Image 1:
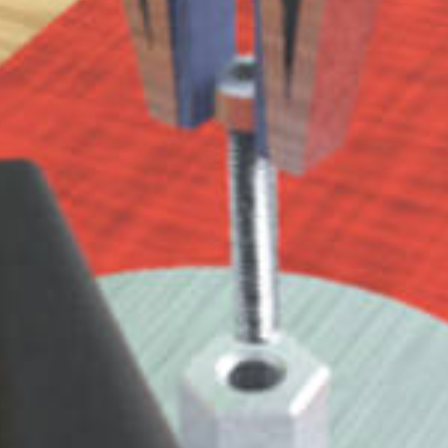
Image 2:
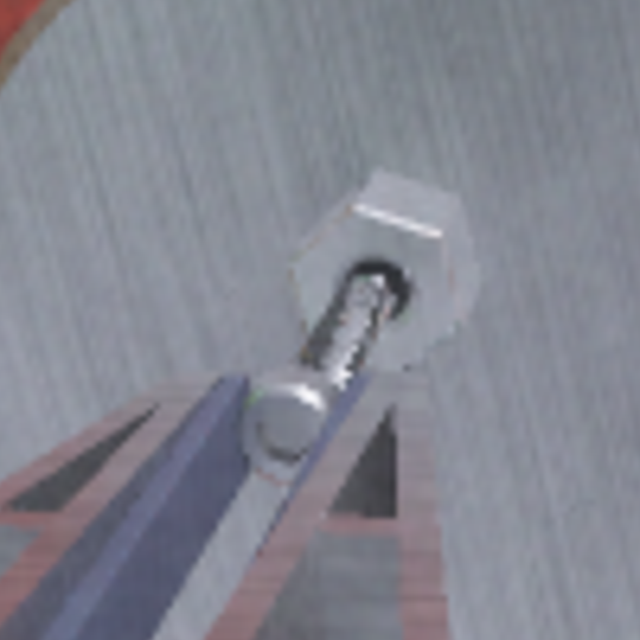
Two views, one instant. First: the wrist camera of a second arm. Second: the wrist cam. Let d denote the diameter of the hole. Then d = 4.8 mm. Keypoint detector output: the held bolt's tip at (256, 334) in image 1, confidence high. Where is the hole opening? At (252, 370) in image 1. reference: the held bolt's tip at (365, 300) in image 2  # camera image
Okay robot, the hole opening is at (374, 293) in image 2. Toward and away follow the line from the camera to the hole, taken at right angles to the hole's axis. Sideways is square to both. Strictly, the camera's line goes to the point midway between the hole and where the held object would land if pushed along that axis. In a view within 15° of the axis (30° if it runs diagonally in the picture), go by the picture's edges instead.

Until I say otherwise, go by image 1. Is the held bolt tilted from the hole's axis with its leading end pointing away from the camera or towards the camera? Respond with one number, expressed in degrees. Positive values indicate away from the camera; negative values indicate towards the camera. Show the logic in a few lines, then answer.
If it were straight, the held bolt would be seen about 53° from end-on
It's seen about 53° from end-on
Its back end leans 53 - 53 = 0°
=> 0

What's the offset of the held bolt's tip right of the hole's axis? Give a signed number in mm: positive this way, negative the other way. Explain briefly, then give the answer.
Leading end at (256, 334), hole at (252, 370)
Gap along the axis ≈ 3.6 mm
Pushed straight in, it lands at (256, 367)
Its miss has a component of 4.6 px right
Scale that way ≈ 11.48 px/mm
Offset = 4.6 / 11.48 = 0.4 mm
=> +0.4

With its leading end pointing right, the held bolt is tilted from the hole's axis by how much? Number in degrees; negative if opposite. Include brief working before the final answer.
Leading end at (256, 334)
20 mm back along its center line: (251, 136)
If it were straight, that would be at (254, 135)
The difference has a component of 2.3 px left
At about 12.55 px/mm, that's 2.3 / 12.55 = 0.2 mm
Its back end leans asin(0.2 / 20) = 1° that way, so its leading end points right
=> +1

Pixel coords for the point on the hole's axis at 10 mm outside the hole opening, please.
(251, 277)

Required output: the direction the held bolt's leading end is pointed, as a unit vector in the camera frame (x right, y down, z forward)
[0.08, 0.79, 0.61]

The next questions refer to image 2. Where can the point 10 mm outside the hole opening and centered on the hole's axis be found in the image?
(349, 338)

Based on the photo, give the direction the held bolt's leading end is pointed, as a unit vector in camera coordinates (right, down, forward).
[0.09, -0.31, 0.95]

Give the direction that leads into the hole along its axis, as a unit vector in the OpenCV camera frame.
[0.08, -0.30, 0.95]

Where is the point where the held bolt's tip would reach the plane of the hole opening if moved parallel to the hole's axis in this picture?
(374, 285)

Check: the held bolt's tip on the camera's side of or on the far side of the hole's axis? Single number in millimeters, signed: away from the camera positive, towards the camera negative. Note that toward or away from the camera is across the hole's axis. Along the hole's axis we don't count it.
-0.5

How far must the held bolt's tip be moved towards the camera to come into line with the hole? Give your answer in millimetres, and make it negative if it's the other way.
-0.5
